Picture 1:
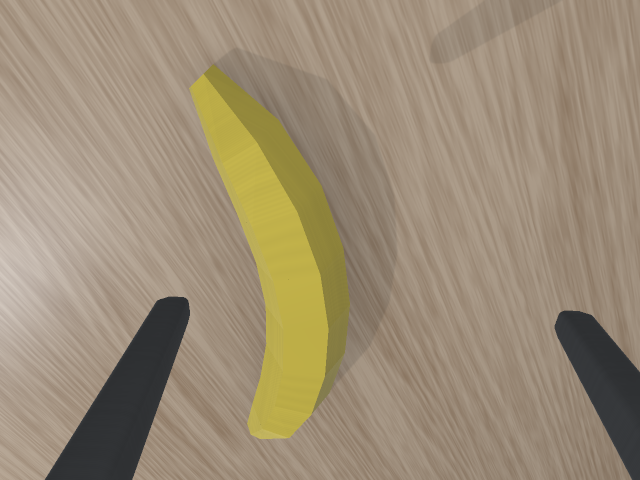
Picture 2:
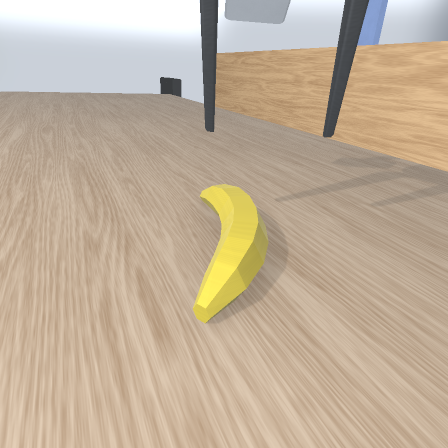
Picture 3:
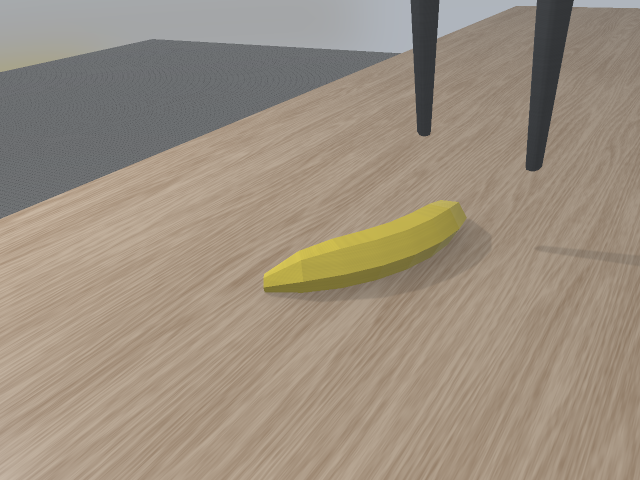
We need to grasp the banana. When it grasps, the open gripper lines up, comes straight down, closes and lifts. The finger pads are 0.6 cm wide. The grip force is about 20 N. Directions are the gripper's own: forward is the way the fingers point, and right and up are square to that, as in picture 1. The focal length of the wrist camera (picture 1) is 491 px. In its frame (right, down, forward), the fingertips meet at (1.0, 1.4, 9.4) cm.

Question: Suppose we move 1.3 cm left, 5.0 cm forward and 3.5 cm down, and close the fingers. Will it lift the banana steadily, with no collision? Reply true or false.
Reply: true
